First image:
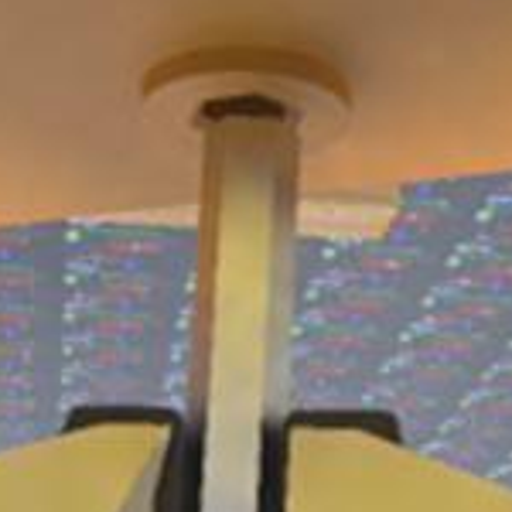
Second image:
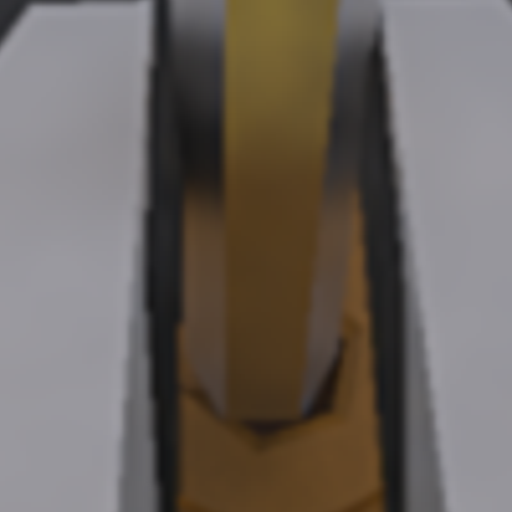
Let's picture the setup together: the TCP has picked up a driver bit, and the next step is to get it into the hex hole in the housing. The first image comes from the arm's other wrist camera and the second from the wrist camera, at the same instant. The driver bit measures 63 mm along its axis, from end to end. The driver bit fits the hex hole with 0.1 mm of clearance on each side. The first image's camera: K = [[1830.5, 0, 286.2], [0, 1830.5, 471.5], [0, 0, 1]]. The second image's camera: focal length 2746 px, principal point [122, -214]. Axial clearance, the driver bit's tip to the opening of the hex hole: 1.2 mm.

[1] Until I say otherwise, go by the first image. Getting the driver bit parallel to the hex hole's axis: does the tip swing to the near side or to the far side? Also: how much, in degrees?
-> 1° to the near side
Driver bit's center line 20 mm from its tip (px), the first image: [240, 349]
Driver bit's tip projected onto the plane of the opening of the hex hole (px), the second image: [261, 363]
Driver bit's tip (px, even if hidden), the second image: [260, 356]
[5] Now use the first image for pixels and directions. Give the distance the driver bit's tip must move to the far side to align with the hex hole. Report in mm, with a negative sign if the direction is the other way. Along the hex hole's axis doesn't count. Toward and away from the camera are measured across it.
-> 0
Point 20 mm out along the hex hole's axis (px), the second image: [269, 230]
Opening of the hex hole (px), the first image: [245, 119]
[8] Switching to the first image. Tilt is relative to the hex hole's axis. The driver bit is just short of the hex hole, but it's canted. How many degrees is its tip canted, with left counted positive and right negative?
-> -2°
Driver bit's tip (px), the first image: [253, 130]
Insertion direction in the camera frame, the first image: [0.02, -0.97, 0.23]
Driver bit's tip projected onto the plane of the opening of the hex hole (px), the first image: [253, 118]
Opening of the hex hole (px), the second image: [273, 358]
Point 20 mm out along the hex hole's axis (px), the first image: [238, 338]
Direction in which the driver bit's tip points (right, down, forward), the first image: [0.05, -0.97, 0.26]
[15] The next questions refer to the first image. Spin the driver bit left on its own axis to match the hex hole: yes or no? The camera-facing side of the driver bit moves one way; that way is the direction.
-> Yes
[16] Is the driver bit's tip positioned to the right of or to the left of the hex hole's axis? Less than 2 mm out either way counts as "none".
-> none
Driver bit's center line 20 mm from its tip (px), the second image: [265, 235]
